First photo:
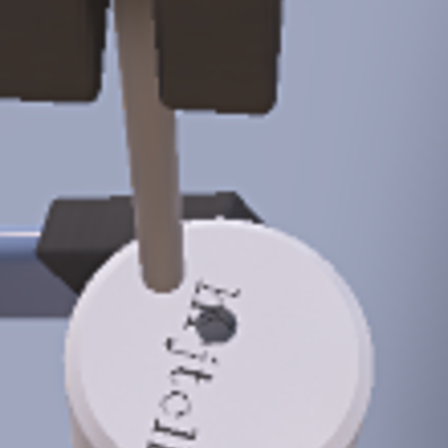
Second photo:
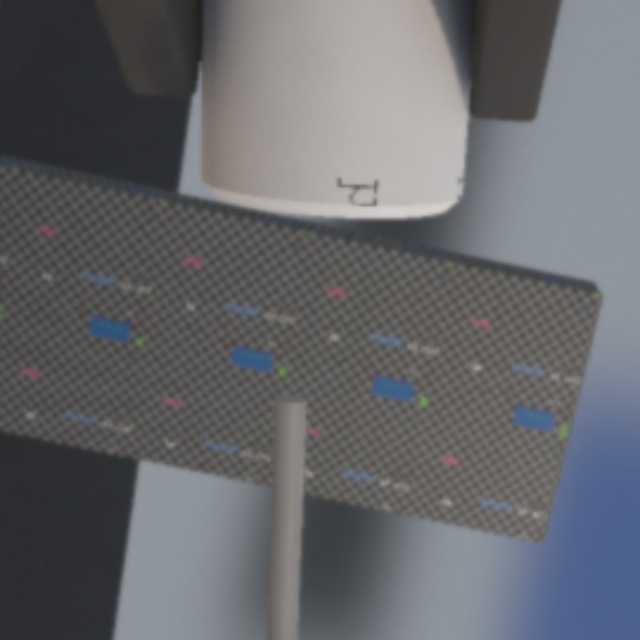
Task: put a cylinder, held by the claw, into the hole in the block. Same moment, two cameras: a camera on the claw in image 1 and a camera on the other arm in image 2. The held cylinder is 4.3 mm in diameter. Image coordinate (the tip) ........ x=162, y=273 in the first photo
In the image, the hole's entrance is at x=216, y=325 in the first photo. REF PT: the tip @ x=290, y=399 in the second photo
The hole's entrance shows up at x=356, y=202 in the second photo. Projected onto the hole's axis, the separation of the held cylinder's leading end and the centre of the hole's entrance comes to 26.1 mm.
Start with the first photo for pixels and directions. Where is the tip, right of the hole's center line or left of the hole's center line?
Left
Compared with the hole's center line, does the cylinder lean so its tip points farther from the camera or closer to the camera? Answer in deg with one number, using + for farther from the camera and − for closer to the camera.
-1
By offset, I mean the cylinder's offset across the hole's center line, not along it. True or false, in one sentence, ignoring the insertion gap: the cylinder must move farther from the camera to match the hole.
True, it must move farther from the camera.
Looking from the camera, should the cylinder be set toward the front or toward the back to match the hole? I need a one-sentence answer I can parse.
It should be set toward the back.
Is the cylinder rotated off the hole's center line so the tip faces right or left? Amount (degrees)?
2 deg right
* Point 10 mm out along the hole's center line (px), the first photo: x=219, y=286
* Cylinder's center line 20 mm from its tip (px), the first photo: x=154, y=172
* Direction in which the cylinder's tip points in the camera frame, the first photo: [0.00, 0.24, 0.97]
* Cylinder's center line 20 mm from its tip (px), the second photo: x=285, y=538
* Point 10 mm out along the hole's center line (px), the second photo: x=353, y=278
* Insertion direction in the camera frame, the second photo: [0.07, -0.94, -0.33]
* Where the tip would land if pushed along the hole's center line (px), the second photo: x=296, y=202
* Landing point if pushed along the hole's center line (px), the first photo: x=161, y=376
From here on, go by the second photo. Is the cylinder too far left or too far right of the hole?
left
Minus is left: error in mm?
-7.7 mm
